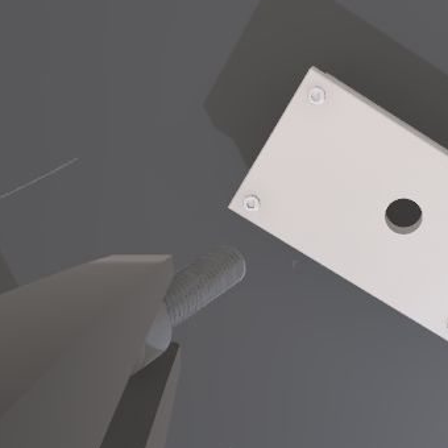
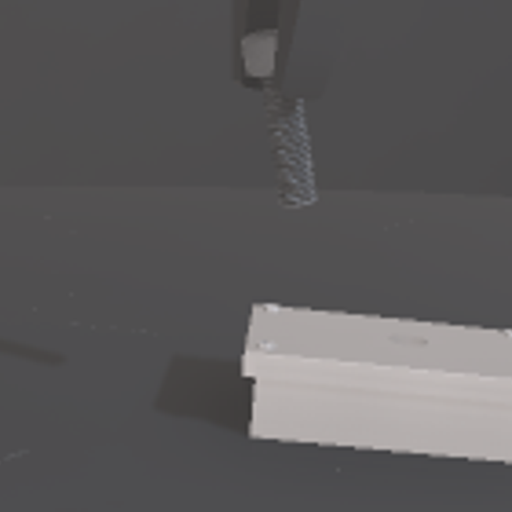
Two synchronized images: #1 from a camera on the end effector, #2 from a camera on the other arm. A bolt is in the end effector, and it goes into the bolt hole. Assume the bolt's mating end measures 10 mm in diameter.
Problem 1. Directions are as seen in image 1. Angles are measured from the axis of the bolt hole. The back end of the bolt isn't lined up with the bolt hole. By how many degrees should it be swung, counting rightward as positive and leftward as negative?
+15°

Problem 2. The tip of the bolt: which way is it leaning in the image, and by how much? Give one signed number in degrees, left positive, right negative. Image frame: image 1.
-15°

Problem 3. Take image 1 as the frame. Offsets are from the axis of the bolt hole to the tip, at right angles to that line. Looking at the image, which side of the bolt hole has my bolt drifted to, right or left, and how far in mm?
Left, 39.5 mm

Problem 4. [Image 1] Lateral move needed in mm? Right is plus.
39.5 mm

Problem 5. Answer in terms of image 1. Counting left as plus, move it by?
-39.5 mm

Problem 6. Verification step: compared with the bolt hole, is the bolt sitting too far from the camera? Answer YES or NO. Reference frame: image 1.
YES

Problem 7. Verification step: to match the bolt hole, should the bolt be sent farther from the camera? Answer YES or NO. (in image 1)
NO
